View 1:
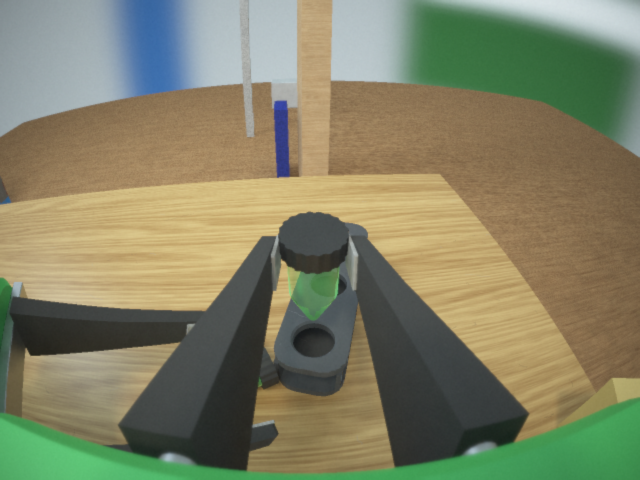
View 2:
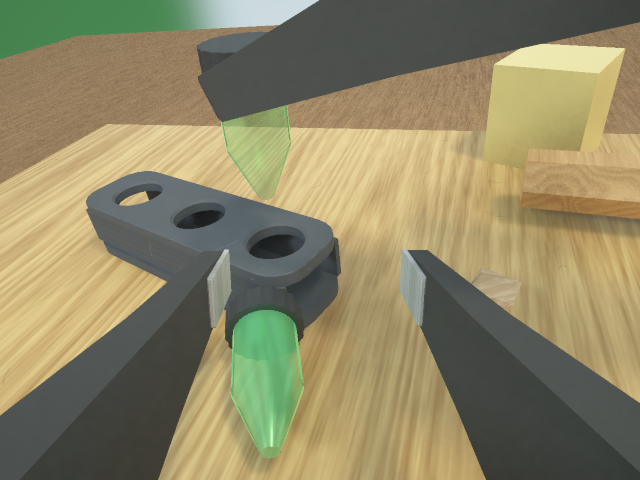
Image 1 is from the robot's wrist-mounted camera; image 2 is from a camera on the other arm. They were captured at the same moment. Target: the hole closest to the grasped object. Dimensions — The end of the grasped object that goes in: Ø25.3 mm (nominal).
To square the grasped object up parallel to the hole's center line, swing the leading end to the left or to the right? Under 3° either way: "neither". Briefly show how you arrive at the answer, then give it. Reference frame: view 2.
Leading end at (266, 196)
50 mm back along its center line: (248, 74)
If it were straight, that would be at (243, 74)
The difference has a component of 4.2 px to the right
At about 2.82 px/mm, that's 4.2 / 2.82 = 1.5 mm
Its tail end leans asin(1.5 / 50) = 2° that way, so its leading end points to the left
So: neither
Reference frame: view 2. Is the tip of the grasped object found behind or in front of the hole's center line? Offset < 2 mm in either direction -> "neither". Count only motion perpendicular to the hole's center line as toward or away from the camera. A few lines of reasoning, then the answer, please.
View 2: leading end at (266, 196), hole at (275, 239)
View 1: leading end at (313, 316), hole at (313, 338)
Let g be the gap along the axis, d the offset away from view 2's camera, and s the offset to the right in view 2
s ≈ -0.2 mm
In view 2 it looks 18.5 mm out along the axis: 0.83 g + 0.55 d = 18.5
In view 1 it looks -0.5 mm across the axis (right is positive): 0.83 d + 0.56 s = -0.5
Solving: g = 22.6 mm, d = -0.5 mm
So: neither
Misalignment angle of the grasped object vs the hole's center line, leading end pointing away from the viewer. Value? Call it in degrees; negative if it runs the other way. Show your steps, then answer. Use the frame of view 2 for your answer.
If it were straight, the grasped object would be seen about 62° from end-on
It's seen about 61° from end-on
Its tail end leans 62 - 61 = 1° toward the viewer, so its leading end points away from the viewer
So: 1
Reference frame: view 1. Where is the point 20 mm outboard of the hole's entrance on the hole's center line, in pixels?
(314, 318)
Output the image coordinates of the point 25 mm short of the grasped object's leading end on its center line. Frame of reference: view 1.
(313, 286)
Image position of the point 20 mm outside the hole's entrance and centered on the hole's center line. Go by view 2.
(268, 200)
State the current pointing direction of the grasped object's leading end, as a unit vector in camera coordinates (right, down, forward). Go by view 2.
[0.07, 0.81, 0.58]
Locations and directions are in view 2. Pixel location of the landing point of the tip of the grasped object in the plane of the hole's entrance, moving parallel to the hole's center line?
(275, 240)
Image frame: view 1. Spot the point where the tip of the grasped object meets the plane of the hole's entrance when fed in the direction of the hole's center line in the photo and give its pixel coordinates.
(313, 338)
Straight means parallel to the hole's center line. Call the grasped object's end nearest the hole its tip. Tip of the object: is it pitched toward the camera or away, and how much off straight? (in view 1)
Away, 2°
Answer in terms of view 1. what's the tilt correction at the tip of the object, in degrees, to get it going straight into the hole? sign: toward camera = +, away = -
+2°
